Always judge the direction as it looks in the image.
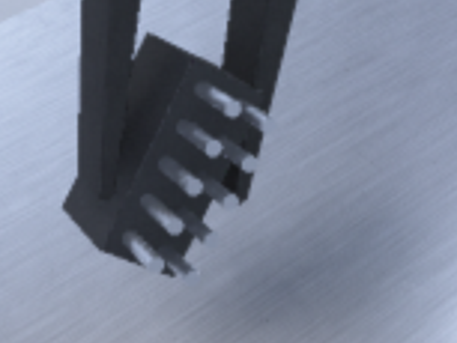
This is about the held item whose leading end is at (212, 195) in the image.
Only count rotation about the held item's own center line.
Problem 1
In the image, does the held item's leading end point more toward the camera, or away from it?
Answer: toward
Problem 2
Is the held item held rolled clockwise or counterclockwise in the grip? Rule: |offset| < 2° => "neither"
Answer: clockwise
